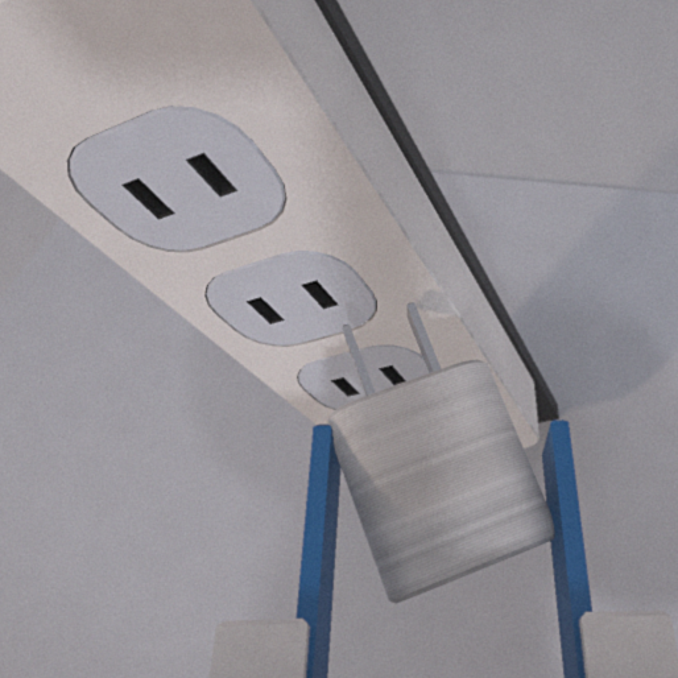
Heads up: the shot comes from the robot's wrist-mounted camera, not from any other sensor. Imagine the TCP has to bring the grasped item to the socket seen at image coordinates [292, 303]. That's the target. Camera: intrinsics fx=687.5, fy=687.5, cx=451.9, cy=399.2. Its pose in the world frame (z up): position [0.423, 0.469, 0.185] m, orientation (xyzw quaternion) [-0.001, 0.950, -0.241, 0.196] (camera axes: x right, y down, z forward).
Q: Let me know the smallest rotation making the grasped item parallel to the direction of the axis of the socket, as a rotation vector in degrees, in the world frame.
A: [22, 3, -13]
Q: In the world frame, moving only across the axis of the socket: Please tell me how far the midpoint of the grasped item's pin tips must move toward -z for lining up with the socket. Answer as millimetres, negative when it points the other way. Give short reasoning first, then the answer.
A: Move to the right ≈ -16.6 mm, along [-0.83, -0.11, -0.54]
Move further from the camera ≈ 7.5 mm, along [0.54, 0.07, -0.84]
z: -16.6 × -0.54 + 7.5 × -0.84 = 2.7 mm
Answer: -2.7
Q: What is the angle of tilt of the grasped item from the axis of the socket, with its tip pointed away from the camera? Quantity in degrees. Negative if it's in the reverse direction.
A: -13
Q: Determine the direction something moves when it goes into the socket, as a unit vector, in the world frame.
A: [0.13, -0.99, 0.00]
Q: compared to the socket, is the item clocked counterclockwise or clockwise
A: clockwise
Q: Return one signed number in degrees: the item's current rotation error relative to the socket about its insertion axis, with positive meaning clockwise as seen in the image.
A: 22
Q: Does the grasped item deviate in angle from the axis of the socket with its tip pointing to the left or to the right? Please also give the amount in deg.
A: 23° left
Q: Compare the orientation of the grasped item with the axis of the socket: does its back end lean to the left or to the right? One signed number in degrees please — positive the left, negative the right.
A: -23
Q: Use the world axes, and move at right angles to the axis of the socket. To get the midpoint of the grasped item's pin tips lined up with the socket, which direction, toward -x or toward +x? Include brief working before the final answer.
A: Move to the right ≈ -16.6 mm, along [-0.83, -0.11, -0.54]
Move further from the camera ≈ 7.5 mm, along [0.54, 0.07, -0.84]
x: -16.6 × -0.83 + 7.5 × 0.54 = 17.8 mm
Answer: +x
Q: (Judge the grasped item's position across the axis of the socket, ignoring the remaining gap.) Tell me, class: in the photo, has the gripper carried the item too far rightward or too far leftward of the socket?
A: It has carried it too far rightward.
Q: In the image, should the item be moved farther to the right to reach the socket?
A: No
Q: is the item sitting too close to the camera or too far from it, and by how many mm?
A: too close to the camera, 7.5 mm
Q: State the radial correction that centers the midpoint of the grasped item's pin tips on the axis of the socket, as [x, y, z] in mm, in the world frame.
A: [17.9, 2.4, 2.7]
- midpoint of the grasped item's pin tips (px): (378,319)
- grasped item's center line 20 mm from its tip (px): (415,415)
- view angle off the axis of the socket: 53°
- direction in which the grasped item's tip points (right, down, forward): [-0.37, -0.91, 0.21]
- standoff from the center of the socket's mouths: 7.6 mm
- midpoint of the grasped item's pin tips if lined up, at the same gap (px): (289,334)
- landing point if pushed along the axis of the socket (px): (379,287)
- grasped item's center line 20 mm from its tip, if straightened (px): (375,411)
